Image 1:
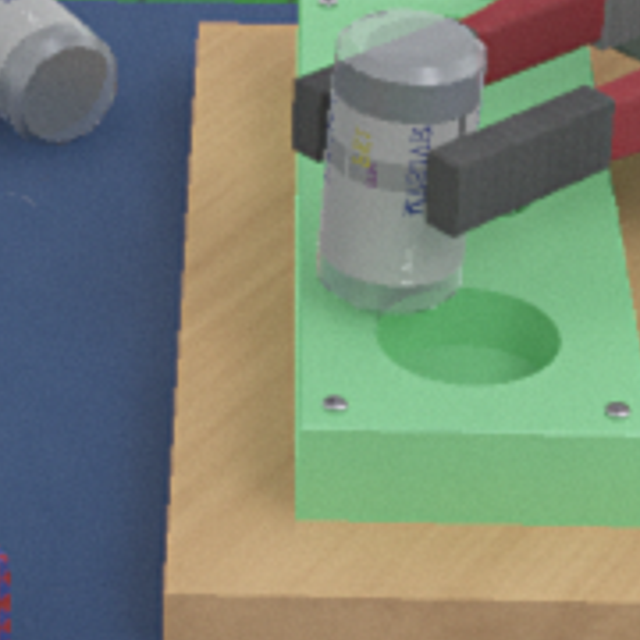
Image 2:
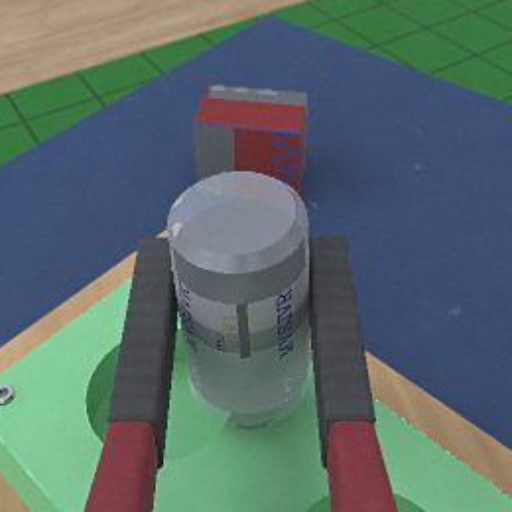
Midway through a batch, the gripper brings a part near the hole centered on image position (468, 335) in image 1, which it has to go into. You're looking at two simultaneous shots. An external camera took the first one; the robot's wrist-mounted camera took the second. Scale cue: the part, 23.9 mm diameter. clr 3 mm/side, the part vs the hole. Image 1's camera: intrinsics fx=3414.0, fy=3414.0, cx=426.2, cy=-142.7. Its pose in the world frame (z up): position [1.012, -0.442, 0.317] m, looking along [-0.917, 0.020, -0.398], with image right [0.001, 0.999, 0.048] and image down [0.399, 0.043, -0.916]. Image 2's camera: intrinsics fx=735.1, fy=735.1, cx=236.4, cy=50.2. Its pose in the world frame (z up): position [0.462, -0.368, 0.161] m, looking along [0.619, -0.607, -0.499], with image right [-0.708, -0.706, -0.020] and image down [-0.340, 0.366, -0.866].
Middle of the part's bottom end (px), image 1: (387, 282)
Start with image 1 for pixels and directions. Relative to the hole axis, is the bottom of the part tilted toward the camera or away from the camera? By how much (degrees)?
Away, 1°
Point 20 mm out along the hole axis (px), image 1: (475, 226)
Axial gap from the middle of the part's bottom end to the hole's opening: 2.1 mm
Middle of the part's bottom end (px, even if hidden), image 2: (249, 377)
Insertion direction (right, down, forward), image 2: [0.02, 0.87, 0.50]
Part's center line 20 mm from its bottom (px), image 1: (398, 175)
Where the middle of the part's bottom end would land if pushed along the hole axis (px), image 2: (249, 384)
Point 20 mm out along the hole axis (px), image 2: (153, 321)
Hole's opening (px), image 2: (161, 389)
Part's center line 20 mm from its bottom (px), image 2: (244, 310)
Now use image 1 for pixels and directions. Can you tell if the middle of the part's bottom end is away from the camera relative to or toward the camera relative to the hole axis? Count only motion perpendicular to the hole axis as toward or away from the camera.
Away
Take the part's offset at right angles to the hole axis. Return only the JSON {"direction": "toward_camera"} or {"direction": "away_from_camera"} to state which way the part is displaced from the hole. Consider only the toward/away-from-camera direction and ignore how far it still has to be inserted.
{"direction": "away_from_camera"}
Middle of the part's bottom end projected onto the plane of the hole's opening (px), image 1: (387, 293)
